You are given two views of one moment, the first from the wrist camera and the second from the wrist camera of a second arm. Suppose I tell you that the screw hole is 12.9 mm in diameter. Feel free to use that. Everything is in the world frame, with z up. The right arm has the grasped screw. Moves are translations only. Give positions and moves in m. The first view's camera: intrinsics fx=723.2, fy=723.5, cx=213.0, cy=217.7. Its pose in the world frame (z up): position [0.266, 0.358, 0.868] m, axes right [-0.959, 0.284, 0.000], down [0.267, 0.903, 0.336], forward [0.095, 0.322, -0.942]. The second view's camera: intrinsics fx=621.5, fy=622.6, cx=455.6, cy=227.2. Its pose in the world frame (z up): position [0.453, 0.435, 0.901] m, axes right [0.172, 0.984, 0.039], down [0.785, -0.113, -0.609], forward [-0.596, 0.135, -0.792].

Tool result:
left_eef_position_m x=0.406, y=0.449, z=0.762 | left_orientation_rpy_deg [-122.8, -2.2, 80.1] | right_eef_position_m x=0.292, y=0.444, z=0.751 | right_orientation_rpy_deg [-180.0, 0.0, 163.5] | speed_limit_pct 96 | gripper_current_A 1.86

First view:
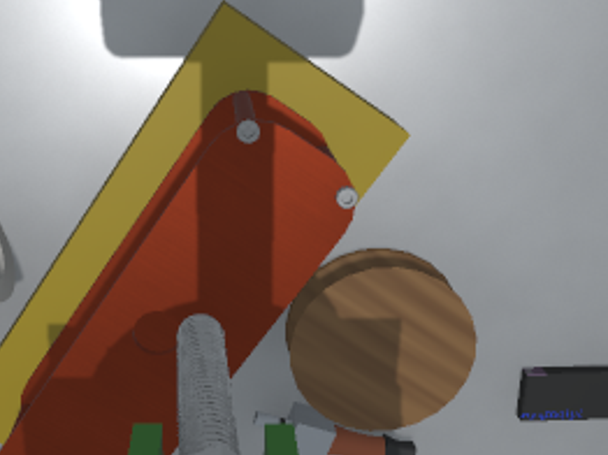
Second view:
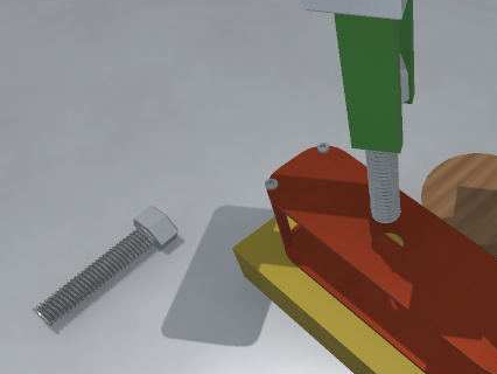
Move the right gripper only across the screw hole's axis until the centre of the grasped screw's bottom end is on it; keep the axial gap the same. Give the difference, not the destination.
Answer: x=0.011, y=-0.001, z=0.000

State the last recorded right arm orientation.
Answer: [-180.0, 0.0, 163.5]

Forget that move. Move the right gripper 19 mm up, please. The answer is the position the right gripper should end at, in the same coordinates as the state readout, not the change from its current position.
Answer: x=0.292, y=0.444, z=0.770
